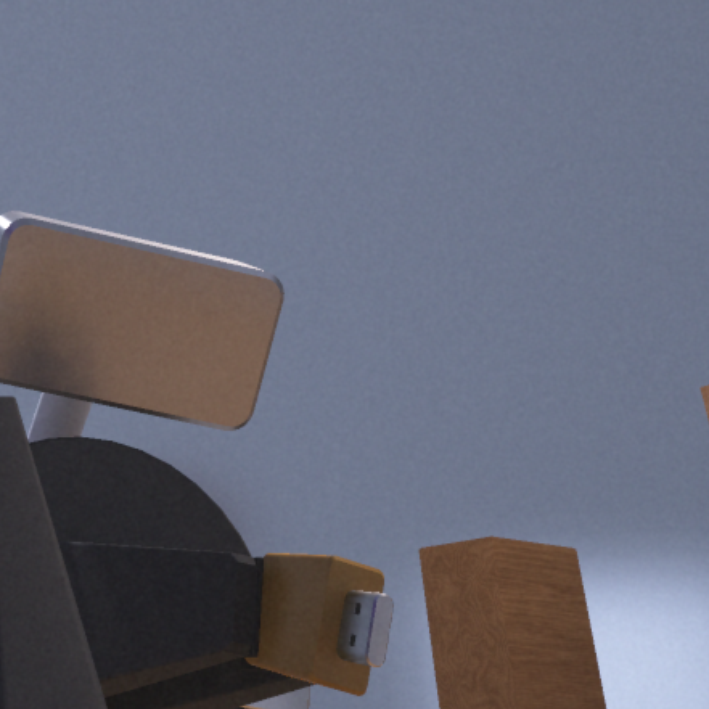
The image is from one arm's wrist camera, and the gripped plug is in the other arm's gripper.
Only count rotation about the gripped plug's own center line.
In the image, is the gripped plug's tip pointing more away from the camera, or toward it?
Toward
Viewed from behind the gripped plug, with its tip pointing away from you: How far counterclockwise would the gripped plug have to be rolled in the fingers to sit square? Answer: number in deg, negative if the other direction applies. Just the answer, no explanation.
-5
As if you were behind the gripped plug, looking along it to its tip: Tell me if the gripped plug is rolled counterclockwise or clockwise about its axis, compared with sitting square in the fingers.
Counterclockwise
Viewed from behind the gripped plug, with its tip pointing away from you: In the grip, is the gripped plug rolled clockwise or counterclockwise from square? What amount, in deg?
Counterclockwise, 5°
